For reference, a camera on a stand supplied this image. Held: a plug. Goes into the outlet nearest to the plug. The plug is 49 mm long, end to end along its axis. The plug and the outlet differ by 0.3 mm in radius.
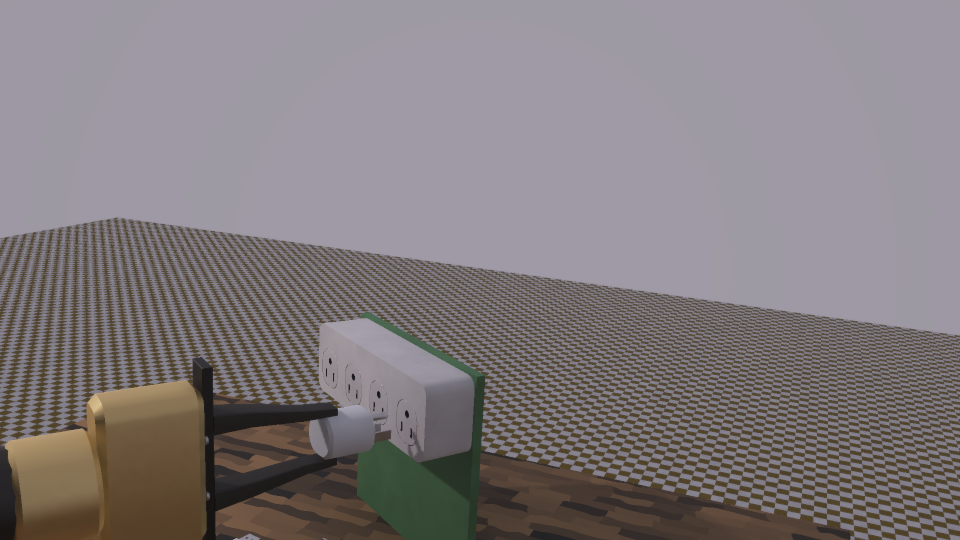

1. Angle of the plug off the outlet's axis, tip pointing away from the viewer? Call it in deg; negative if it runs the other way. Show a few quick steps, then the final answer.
Tip at (386, 423)
30 mm back along its center line: (345, 431)
If it were straight, that would be at (344, 431)
The difference has a component of 1.0 px toward the viewer
At about 0.66 px/mm, that's 1.0 / 0.66 = 1.5 mm
Its back end leans asin(1.5 / 30) = 3° that way, so its tip points away from the viewer
So: 3
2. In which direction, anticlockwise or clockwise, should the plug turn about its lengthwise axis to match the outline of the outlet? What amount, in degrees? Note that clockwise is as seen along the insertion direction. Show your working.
Across its tip, its midline runs from (385, 435) to (386, 411)
Matched to the outlet, that would run from (385, 435) to (386, 411)
So it's rolled about 0°
So: 0°
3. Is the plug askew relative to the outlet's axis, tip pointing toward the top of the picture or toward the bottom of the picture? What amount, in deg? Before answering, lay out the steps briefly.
Tip at (386, 423)
30 mm back along its center line: (345, 431)
If it were straight, that would be at (344, 431)
The difference has a component of 0.3 px toward the top of the picture
At about 1.6 px/mm, that's 0.3 / 1.6 = 0.2 mm
Its back end leans asin(0.2 / 30) = 0° that way
So: 0°
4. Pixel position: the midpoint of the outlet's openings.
(406, 422)
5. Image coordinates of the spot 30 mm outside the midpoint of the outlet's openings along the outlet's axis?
(365, 430)
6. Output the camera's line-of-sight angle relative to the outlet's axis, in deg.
62
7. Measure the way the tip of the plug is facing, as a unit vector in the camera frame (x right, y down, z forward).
[0.80, -0.06, 0.60]
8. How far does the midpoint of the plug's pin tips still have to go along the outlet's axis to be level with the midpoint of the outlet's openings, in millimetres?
14.1 mm
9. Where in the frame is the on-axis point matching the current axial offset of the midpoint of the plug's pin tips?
(387, 426)
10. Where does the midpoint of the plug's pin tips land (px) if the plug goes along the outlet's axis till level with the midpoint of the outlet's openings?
(405, 419)
